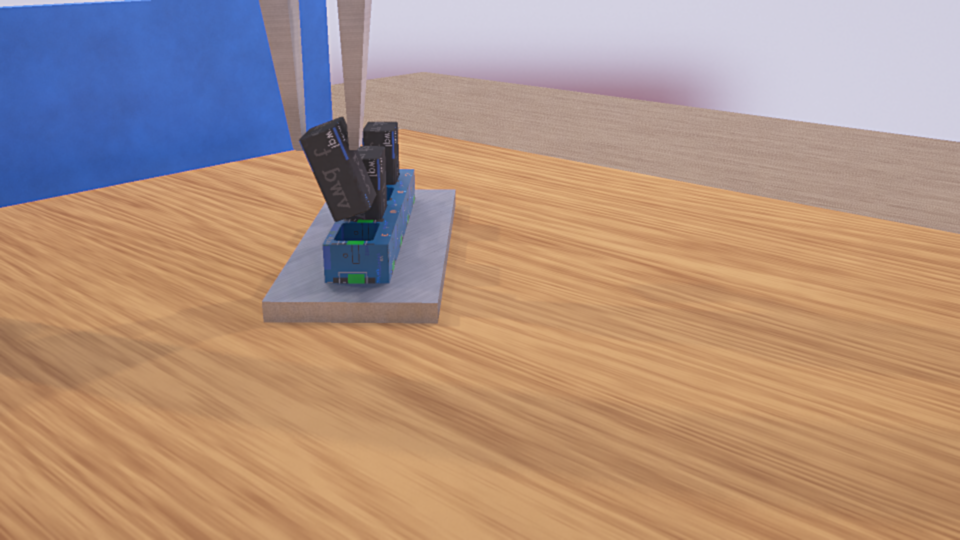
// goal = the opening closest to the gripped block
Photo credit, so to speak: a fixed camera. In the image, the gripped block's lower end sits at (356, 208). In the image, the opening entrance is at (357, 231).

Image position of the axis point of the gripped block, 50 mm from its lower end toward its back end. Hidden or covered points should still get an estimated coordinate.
(324, 134)
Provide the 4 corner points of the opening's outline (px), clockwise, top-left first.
(342, 222), (380, 222), (373, 241), (332, 240)
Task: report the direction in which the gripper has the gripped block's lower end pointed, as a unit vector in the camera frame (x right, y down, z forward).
[0.35, 0.88, 0.31]
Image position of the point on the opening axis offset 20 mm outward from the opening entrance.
(355, 200)
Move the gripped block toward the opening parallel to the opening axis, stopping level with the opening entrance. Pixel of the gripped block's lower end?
(357, 230)
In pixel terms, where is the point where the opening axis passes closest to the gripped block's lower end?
(356, 209)
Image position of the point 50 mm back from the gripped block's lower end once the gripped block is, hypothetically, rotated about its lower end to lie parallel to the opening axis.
(352, 129)
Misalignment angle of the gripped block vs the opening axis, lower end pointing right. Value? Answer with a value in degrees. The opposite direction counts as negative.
20.2
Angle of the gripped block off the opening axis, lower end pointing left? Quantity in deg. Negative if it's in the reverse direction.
-20.2
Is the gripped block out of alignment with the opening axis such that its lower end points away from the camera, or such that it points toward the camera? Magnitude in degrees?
Toward, 3.4°
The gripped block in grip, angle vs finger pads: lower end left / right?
Right
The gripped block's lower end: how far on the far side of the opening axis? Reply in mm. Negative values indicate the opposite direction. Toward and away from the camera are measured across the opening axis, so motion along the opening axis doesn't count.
2.5
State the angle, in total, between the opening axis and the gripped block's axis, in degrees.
20.5°
